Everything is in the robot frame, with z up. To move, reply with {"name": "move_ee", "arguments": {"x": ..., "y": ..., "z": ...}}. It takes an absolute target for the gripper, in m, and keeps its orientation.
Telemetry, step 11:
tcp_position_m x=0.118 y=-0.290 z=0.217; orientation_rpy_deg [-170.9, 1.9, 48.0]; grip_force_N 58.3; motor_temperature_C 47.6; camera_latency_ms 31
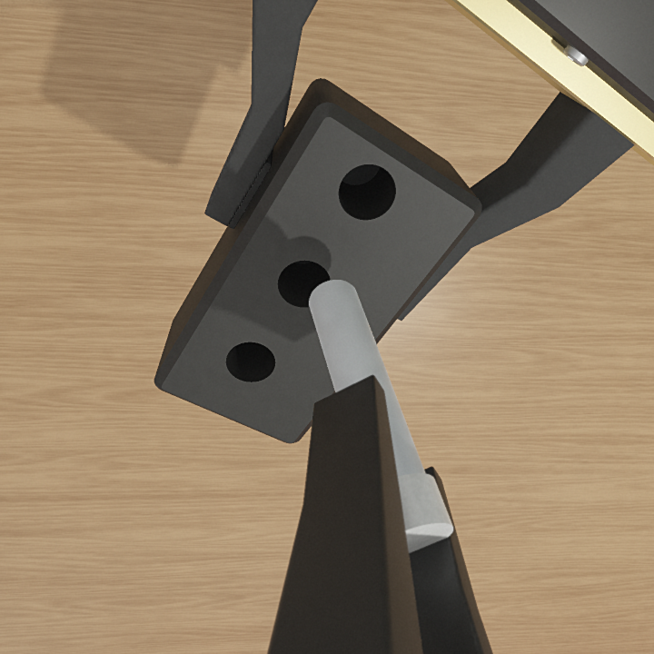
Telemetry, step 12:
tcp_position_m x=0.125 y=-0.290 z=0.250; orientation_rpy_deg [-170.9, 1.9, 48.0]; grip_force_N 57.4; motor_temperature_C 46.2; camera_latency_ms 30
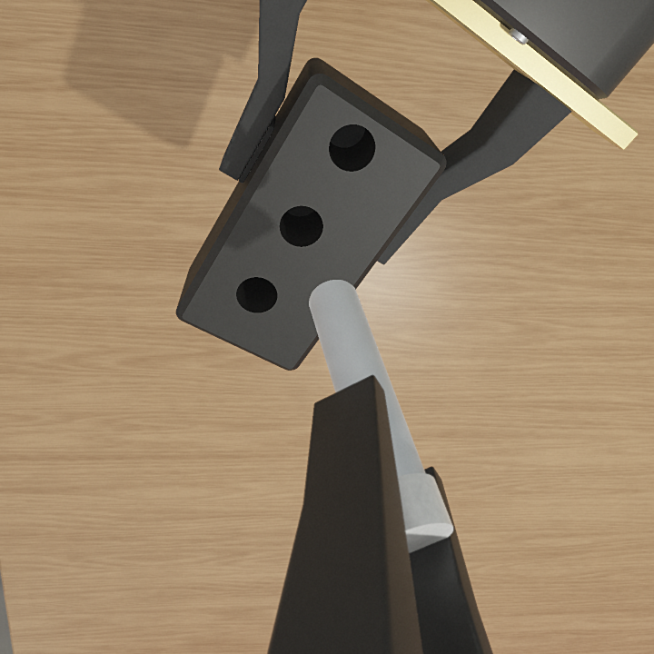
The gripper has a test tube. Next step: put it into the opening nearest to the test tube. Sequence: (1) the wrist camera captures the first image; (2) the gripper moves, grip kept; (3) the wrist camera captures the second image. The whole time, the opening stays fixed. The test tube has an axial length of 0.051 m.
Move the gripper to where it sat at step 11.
{"name": "move_ee", "arguments": {"x": 0.118, "y": -0.290, "z": 0.217}}
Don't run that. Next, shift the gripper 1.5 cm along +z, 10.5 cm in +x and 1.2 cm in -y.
{"name": "move_ee", "arguments": {"x": 0.230, "y": -0.302, "z": 0.265}}
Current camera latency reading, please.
30 ms
